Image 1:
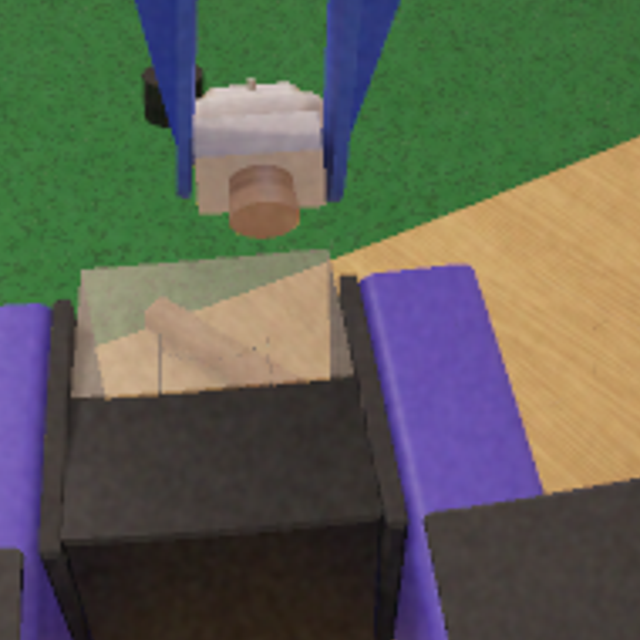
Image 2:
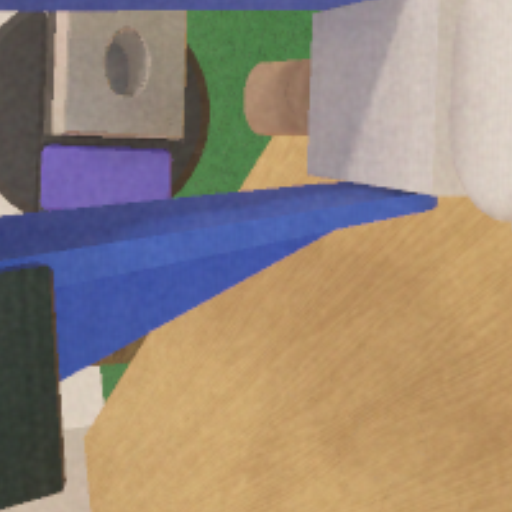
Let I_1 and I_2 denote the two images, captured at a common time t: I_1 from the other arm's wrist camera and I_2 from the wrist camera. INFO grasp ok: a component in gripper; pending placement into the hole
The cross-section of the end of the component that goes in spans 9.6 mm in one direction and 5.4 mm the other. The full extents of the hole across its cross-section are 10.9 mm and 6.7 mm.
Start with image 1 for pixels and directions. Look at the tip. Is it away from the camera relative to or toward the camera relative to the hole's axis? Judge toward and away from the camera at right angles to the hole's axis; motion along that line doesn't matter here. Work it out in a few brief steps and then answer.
Tip at (264, 220), hole at (212, 332)
Gap along the axis ≈ 35.0 mm
Pushed straight in, it lands at (290, 406)
Its miss has a component of 81.9 px away from the camera
Scale that way ≈ 6.85 px/mm
Offset = 81.9 / 6.85 = 12.0 mm
So: away
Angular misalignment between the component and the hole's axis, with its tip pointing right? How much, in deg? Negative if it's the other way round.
-1
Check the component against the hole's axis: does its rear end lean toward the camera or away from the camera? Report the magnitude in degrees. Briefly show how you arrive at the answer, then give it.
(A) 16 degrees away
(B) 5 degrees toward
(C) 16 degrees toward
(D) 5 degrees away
Tip at (264, 220)
50 mm back along its center line: (254, 126)
If it were straight, that would be at (240, 50)
The difference has a component of 70.7 px away from the camera
At about 5.02 px/mm, that's 70.7 / 5.02 = 14.1 mm
Its rear end leans asin(14.1 / 50) = 16° that way, so its tip points toward the camera
So: A
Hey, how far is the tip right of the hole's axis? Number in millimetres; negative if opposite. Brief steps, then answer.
Tip at (264, 220), hole at (212, 332)
Gap along the axis ≈ 35.0 mm
Pushed straight in, it lands at (290, 406)
Its miss has a component of 70.5 px right
Scale that way ≈ 9.56 px/mm
Offset = 70.5 / 9.56 = 7.4 mm
So: 7.4
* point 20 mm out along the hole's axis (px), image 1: (204, 218)
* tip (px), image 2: (260, 98)
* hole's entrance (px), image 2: (127, 62)
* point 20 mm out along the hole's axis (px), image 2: (152, 48)
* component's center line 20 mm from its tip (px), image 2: (355, 95)
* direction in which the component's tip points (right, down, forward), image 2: [-0.59, -0.02, 0.81]
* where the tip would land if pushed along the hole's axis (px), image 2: (196, 113)
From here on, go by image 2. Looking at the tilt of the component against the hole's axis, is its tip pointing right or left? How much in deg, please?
left, 16 degrees
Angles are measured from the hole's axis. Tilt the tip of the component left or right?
Right
